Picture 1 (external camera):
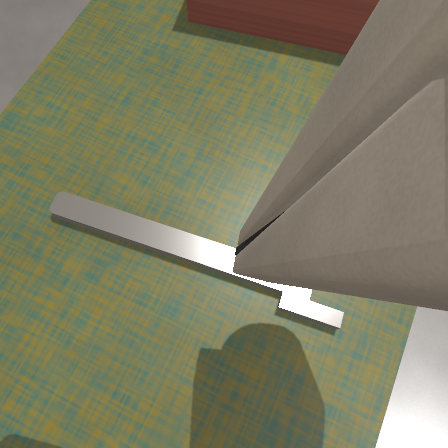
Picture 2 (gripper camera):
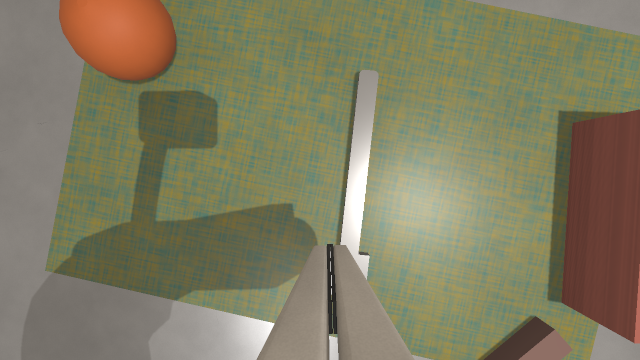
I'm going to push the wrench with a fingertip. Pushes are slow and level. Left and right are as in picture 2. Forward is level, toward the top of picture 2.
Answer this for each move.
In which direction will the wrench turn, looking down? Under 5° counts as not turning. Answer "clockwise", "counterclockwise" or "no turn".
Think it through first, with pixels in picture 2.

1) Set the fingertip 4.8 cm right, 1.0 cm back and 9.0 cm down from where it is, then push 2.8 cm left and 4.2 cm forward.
Center of mass: (354, 194)
Path: (386, 237) to (352, 187)
Looking along the push, its line passes 0.2 cm right of the center of mass.
That leaves almost no lever to turn it.
Answer: no turn
